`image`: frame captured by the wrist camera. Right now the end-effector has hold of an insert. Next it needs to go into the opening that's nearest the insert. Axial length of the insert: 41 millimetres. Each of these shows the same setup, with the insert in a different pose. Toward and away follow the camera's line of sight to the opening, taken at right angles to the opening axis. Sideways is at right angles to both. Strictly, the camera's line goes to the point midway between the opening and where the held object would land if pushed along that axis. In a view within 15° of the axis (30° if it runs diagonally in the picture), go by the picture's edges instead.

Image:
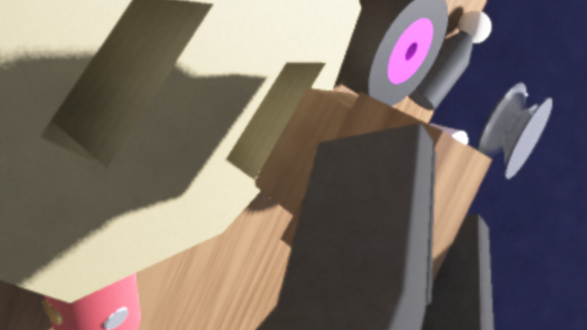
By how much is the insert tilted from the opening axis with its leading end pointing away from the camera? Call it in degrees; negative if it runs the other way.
17
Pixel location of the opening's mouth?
(274, 115)
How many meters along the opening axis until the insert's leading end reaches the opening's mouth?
0.014 m

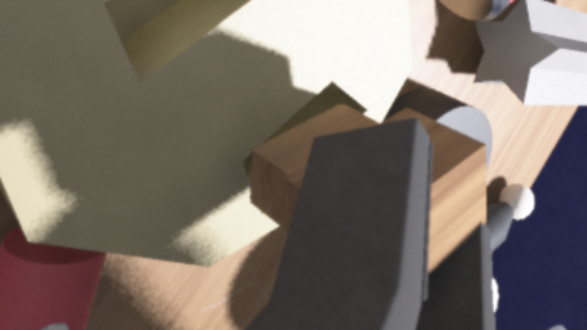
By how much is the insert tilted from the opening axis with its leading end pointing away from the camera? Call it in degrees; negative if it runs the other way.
-1
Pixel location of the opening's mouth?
(304, 139)
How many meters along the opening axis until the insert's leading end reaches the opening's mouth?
0.003 m

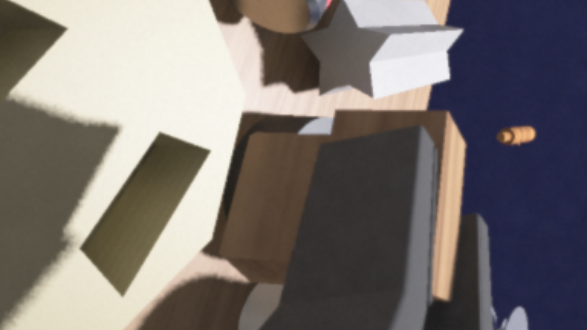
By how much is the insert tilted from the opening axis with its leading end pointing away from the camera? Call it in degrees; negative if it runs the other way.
-11
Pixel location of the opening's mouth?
(147, 202)
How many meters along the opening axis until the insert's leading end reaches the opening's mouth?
0.027 m

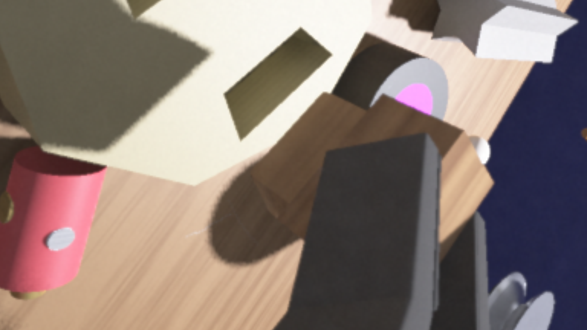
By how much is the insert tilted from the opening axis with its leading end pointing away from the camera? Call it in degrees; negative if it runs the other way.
2
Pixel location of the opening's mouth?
(277, 77)
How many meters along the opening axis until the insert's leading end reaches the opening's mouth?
0.028 m

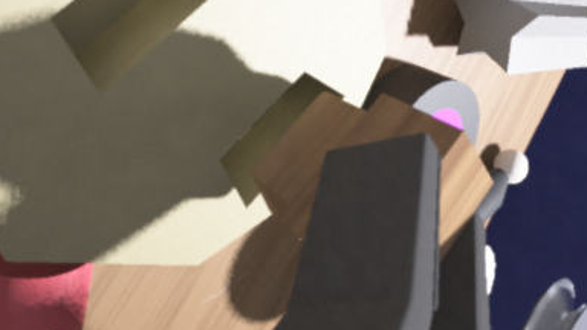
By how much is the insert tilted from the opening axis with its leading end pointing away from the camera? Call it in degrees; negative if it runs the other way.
0
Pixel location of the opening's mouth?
(282, 132)
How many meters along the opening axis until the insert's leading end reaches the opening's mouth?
0.007 m

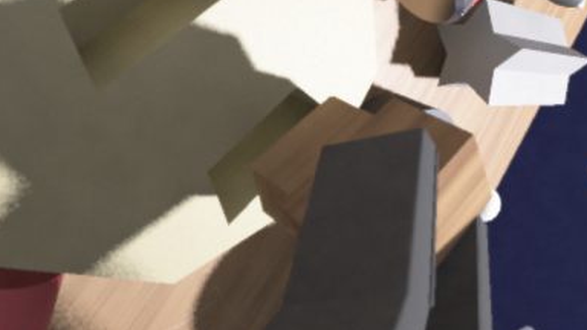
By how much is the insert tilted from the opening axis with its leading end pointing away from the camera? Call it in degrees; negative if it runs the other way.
2
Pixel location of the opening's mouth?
(271, 147)
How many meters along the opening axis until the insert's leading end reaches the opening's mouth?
0.007 m
